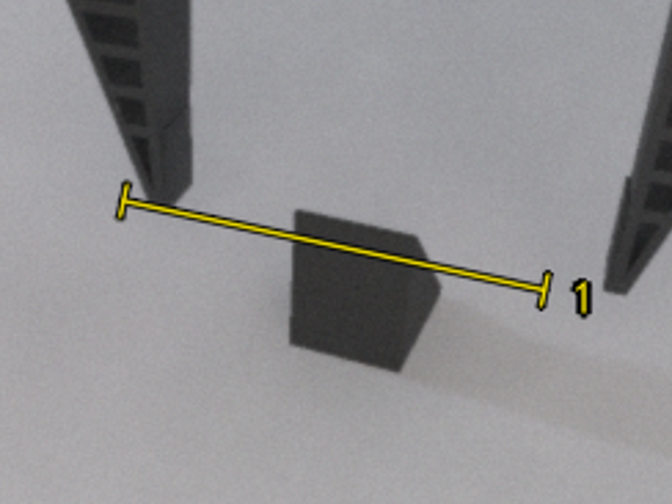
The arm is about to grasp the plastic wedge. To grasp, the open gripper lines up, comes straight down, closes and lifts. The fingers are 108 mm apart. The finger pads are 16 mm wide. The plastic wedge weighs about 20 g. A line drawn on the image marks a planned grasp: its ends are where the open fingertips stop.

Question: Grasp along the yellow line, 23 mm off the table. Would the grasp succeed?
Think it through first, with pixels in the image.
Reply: Open fingertips: (123, 200) and (544, 290)
Way in: clear.
The fingers overlap it by 12 mm from their tips.
Width at the pads: 28 mm
Once gripped, the pads press on it head-on.
Weight: about 20 g
Center of mass: (364, 286), 3 mm horizontally from the middle of where it's gripped
The pads can hold that.
Answer: Yes.
